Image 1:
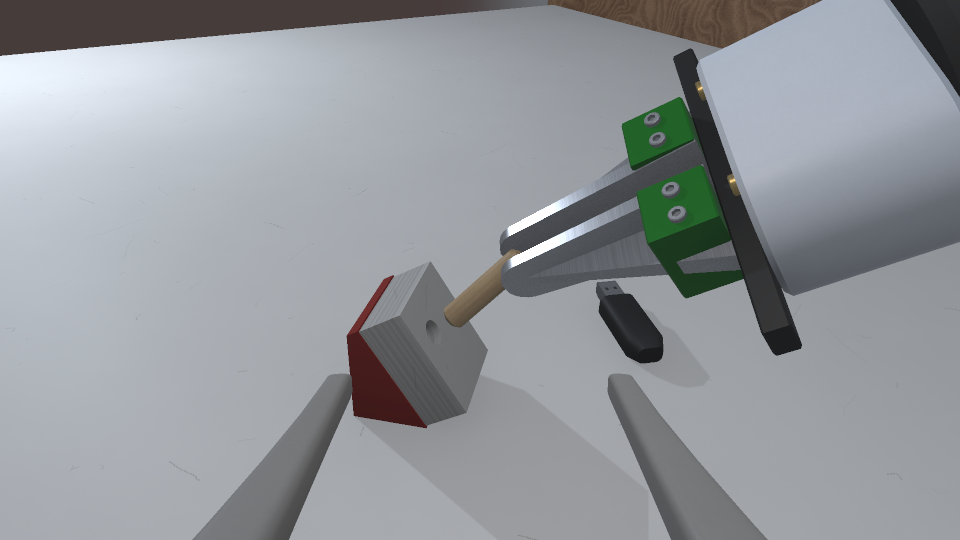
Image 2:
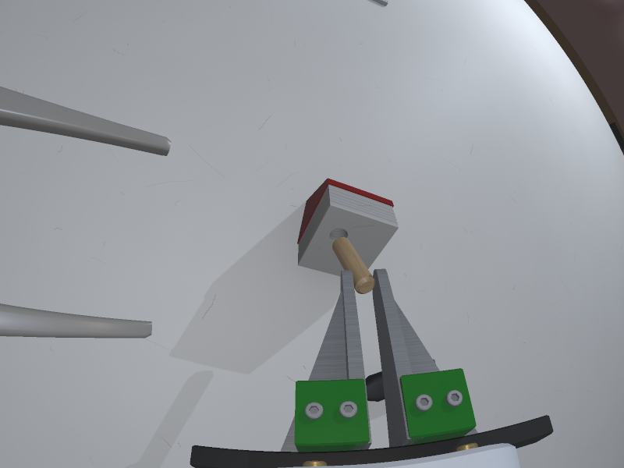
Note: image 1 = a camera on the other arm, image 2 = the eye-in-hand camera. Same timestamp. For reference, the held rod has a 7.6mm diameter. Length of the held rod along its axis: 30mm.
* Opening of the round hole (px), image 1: [433, 332]
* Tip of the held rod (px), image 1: [450, 319]
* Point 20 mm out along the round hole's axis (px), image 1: [488, 311]
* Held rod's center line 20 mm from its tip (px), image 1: [497, 278]
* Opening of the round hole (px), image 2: [338, 235]
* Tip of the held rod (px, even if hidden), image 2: [340, 243]
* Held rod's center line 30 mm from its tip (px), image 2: [366, 287]
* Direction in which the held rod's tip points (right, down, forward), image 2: [-0.24, -0.48, 0.84]
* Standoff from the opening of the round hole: 8.2 mm
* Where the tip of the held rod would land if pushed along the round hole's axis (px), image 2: [338, 230]
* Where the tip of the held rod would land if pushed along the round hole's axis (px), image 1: [428, 328]

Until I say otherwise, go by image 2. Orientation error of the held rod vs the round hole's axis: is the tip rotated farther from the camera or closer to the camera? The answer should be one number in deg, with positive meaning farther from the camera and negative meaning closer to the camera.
+10

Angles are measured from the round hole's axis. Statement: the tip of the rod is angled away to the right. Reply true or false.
false

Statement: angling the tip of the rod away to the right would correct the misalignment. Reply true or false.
true

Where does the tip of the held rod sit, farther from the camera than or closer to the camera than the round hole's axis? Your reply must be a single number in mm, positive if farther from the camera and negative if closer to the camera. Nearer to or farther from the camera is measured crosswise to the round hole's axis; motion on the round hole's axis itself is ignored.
-2.6

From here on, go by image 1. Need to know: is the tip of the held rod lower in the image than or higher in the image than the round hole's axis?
Higher

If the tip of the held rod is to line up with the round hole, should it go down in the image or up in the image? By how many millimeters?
Down, 1.7 mm

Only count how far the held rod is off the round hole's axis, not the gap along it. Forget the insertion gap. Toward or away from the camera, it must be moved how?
Away from the camera

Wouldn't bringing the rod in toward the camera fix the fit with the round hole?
No
